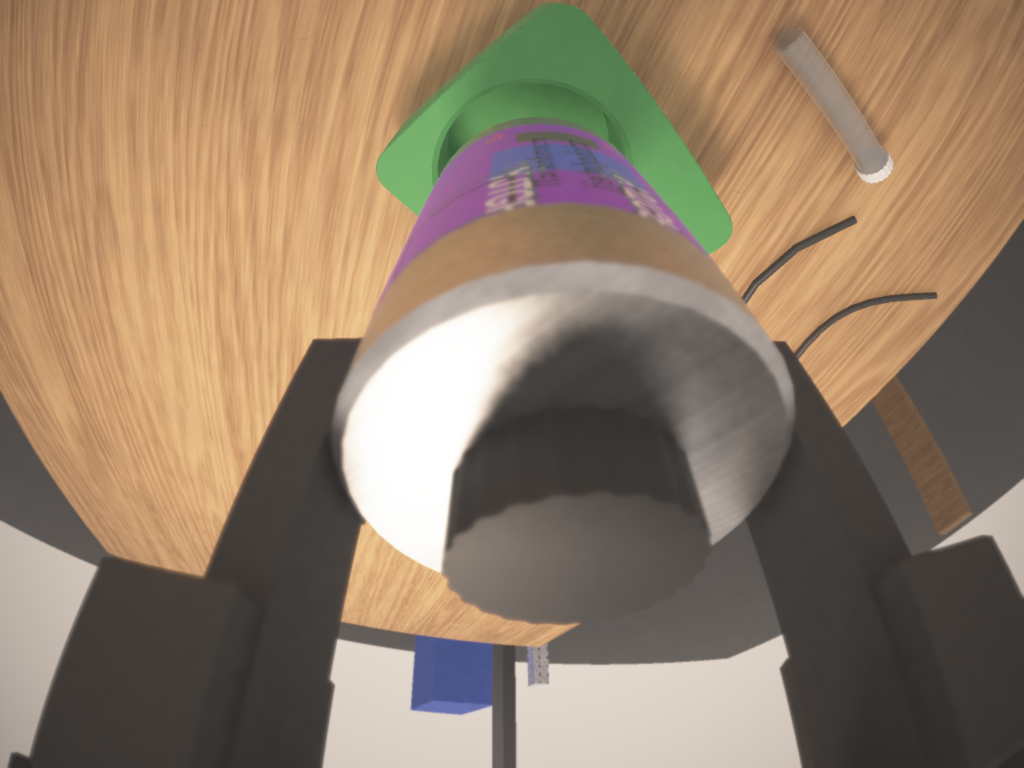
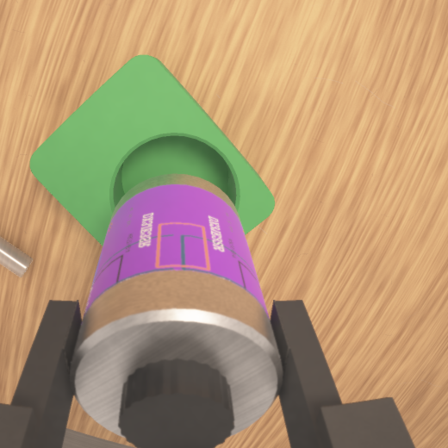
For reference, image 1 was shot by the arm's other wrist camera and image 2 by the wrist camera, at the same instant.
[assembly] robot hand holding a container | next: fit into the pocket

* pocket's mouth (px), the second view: [174, 197]
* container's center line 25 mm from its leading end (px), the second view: [175, 261]
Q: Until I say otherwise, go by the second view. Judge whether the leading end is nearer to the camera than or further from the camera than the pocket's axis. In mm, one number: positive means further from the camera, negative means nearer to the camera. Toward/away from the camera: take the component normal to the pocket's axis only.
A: 3
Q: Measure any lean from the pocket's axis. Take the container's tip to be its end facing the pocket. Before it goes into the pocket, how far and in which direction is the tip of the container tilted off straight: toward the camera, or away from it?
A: 5.9° toward the camera
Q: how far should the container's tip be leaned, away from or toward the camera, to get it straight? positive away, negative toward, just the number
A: +5.9°
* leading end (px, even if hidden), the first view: [538, 221]
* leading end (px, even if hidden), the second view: [175, 233]
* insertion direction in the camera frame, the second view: [0.01, -0.32, 0.95]
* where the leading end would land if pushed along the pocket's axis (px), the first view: [531, 168]
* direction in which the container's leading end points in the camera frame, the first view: [0.00, -0.64, 0.77]
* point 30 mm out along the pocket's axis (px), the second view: [174, 216]
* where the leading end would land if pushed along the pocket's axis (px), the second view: [175, 203]
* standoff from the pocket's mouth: 45 mm
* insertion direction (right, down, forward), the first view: [-0.01, -0.71, 0.70]
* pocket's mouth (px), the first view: [533, 176]
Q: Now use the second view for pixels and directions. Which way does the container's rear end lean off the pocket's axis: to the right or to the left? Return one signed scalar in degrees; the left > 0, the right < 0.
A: -0.5
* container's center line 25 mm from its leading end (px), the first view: [542, 256]
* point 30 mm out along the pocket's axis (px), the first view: [537, 209]
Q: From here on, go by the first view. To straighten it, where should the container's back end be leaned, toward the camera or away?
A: It should be leaned away from the camera.
